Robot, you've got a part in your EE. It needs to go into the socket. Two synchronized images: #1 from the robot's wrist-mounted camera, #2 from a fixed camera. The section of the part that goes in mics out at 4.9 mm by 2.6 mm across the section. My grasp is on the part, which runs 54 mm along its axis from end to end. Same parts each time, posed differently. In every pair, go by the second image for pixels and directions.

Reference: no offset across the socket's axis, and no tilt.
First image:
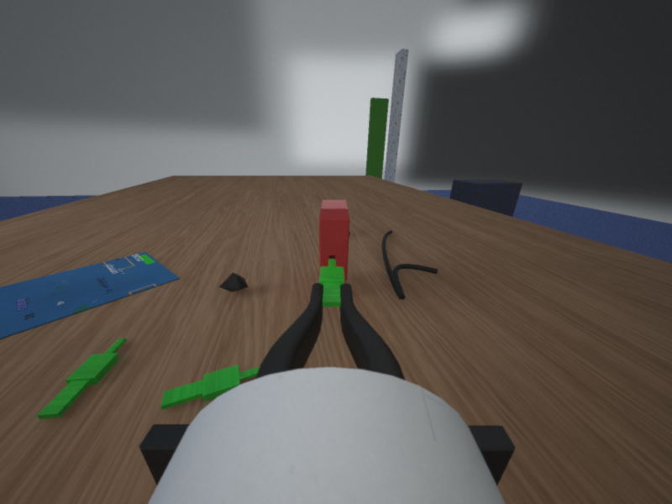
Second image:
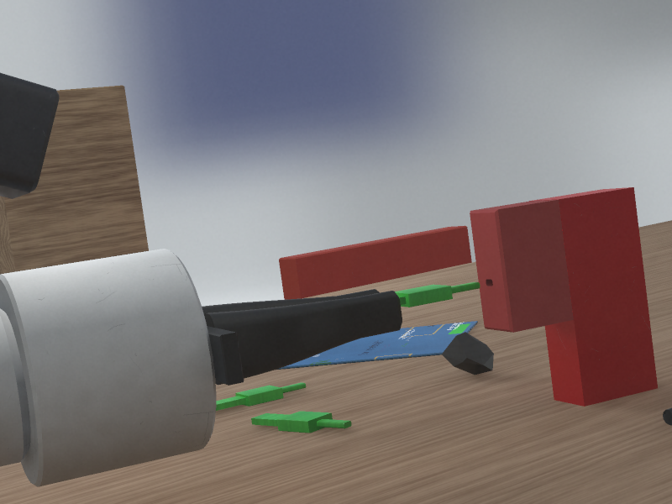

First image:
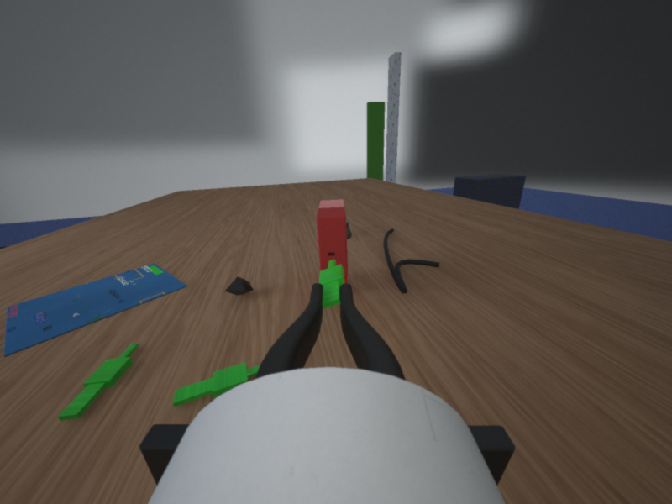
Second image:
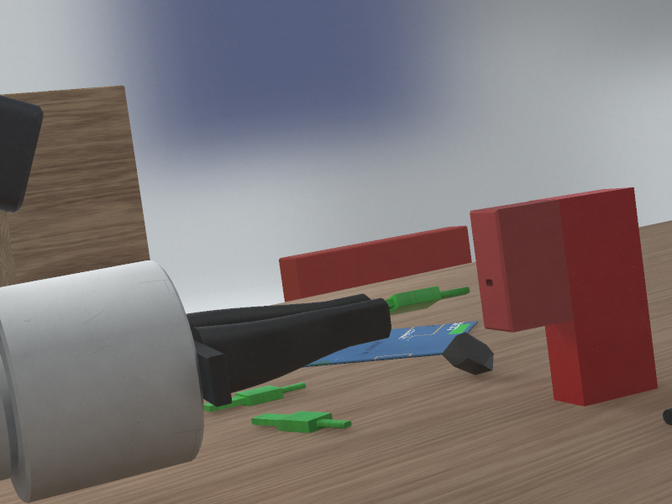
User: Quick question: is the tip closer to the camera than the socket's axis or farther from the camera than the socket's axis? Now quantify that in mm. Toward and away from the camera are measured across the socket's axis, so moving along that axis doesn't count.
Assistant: closer, 0.3 mm

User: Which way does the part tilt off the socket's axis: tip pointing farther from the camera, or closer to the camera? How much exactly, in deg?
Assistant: 0 deg
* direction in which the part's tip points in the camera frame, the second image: [0.91, -0.15, 0.40]
